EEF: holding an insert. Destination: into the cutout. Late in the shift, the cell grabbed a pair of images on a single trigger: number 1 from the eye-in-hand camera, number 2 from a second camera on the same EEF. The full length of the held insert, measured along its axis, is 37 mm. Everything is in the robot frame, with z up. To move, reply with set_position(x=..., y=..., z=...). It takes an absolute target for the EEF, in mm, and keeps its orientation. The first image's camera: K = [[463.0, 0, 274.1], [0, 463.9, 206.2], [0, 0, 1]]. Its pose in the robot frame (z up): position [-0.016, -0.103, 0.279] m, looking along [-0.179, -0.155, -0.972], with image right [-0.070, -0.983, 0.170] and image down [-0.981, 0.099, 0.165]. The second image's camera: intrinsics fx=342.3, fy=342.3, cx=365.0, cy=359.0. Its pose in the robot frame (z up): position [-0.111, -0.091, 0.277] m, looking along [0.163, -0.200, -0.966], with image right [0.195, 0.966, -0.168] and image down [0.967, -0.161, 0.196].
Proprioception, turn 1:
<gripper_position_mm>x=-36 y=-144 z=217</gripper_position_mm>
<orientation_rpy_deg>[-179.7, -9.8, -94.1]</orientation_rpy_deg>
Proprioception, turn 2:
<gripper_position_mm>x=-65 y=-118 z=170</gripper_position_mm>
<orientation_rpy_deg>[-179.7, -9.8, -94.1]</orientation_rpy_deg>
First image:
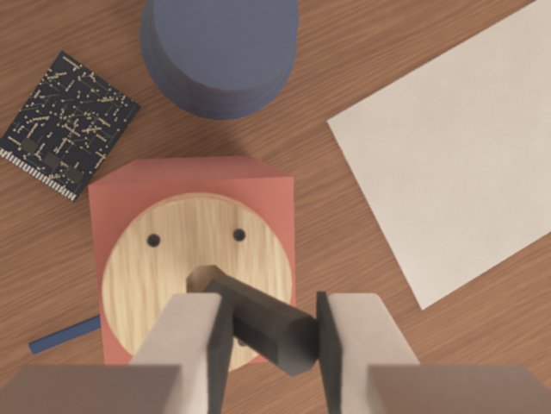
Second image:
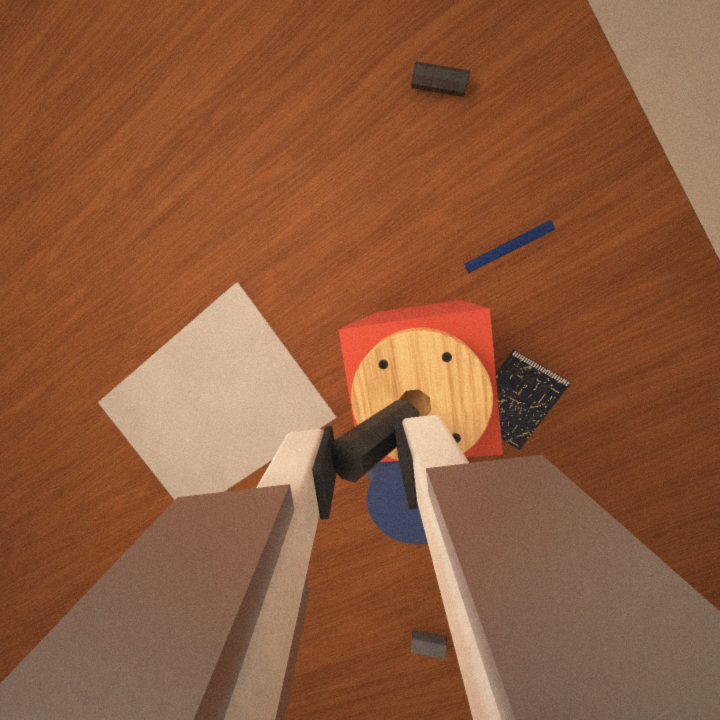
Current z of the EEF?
170 mm

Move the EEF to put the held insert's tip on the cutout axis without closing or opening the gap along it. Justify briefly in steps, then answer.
Now at x=-65 y=-118 z=170
Move by x=0 y=3 z=0
x: -65 + 0 = -65
y: -118 + 3 = -115
z: 170 + 0 = 170
Answer: set_position(x=-65, y=-115, z=170)
